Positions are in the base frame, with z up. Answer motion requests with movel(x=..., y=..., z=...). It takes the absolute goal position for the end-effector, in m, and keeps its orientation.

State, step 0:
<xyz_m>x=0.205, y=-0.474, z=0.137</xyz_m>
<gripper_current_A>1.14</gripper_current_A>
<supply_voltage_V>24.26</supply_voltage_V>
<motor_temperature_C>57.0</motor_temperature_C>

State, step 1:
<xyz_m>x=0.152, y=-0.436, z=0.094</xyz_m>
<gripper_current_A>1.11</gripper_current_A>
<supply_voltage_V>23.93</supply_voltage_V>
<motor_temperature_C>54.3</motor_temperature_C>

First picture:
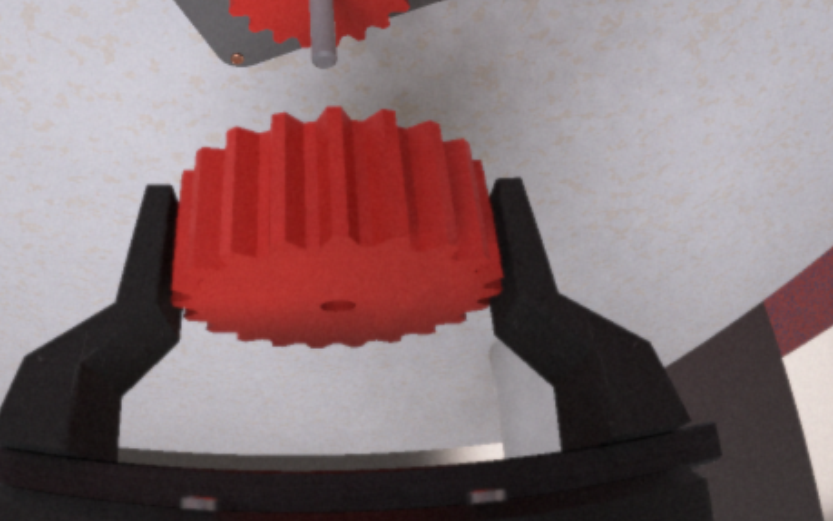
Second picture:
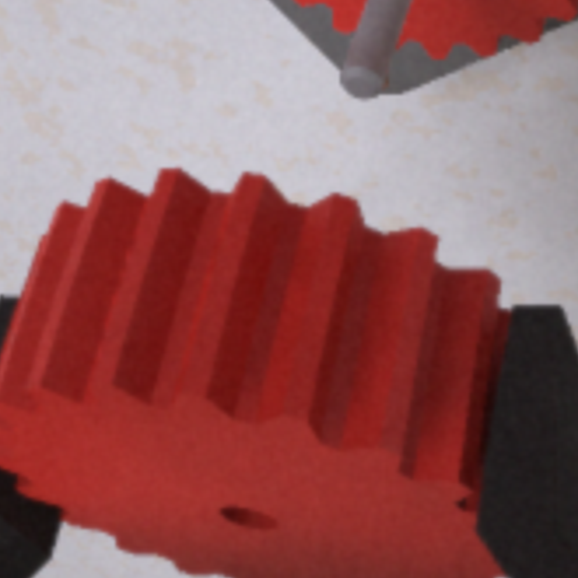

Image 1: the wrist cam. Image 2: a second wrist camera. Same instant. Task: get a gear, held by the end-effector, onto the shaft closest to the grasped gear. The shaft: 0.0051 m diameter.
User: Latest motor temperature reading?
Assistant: 54.3 C
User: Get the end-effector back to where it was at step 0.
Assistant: movel(x=0.205, y=-0.474, z=0.137)
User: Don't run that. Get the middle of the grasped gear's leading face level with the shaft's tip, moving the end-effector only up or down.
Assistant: movel(x=0.152, y=-0.436, z=0.062)
